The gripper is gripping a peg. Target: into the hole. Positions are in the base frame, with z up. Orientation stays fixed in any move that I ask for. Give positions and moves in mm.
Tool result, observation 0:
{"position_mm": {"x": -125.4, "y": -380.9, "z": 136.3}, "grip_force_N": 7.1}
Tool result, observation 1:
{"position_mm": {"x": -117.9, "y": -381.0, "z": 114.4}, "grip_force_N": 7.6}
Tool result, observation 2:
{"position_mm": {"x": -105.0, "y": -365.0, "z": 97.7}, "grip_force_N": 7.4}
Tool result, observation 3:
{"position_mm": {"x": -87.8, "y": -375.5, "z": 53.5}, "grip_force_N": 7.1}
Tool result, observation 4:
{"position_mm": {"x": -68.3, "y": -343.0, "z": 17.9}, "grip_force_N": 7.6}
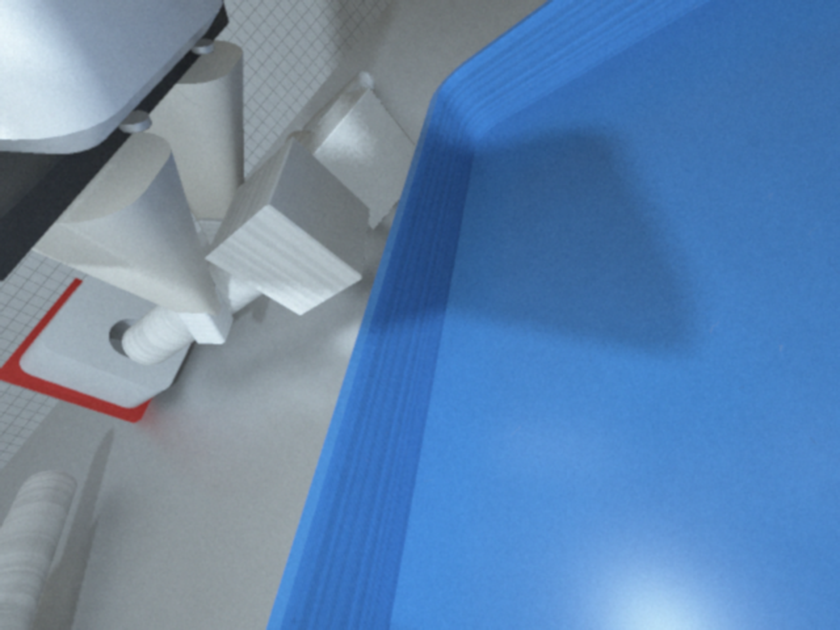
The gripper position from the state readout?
{"x": -68.3, "y": -343.0, "z": 17.9}
